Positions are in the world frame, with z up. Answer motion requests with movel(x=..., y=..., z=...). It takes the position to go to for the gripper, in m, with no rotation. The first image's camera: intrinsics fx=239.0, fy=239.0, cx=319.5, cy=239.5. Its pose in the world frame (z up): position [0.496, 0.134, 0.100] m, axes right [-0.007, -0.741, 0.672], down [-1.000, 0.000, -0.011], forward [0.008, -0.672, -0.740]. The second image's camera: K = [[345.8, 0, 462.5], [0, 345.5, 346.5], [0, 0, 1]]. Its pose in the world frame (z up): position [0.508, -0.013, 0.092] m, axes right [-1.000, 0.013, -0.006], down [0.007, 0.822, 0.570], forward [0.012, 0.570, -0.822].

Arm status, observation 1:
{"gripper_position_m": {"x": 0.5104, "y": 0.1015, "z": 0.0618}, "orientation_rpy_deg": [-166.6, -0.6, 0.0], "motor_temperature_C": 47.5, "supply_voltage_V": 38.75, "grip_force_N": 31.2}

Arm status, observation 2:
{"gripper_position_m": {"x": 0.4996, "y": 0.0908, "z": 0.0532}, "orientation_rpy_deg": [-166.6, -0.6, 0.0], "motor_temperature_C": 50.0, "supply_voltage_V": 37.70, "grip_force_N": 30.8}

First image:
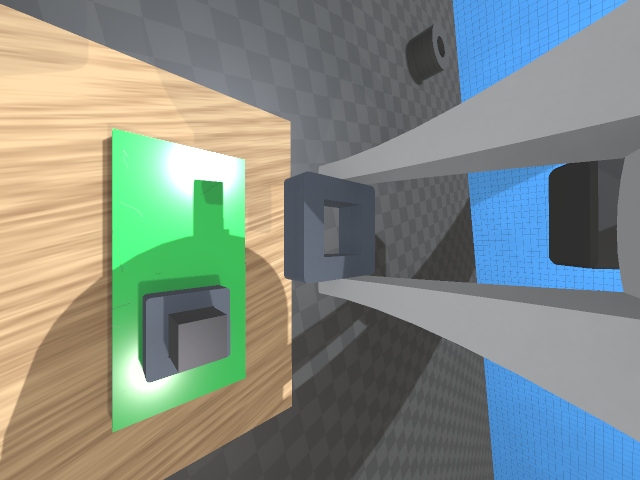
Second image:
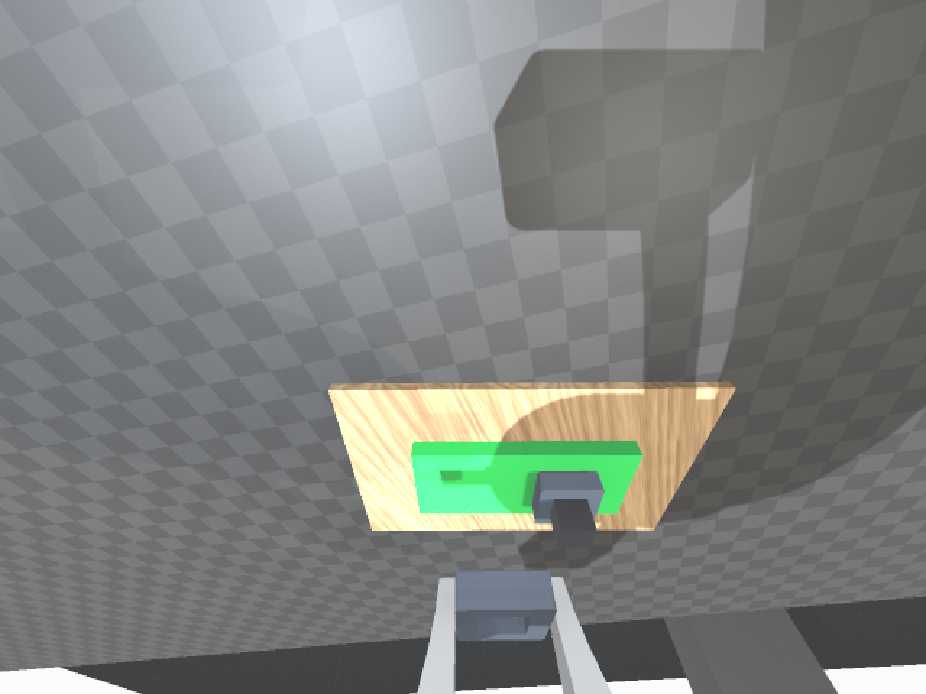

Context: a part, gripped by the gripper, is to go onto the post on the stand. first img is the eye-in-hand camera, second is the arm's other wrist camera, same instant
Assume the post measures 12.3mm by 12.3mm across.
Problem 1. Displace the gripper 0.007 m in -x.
movel(x=0.4926, y=0.0908, z=0.0532)

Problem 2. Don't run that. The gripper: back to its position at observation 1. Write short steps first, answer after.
Now at {"x": 0.4996, "y": 0.0908, "z": 0.0532}
Move by {"x": 0.0108, "y": 0.0107, "z": 0.0086}
x: 0.4996 + 0.0108 = 0.5104
y: 0.0908 + 0.0107 = 0.1015
z: 0.0532 + 0.0086 = 0.0618
Final answer: movel(x=0.5104, y=0.1015, z=0.0618)
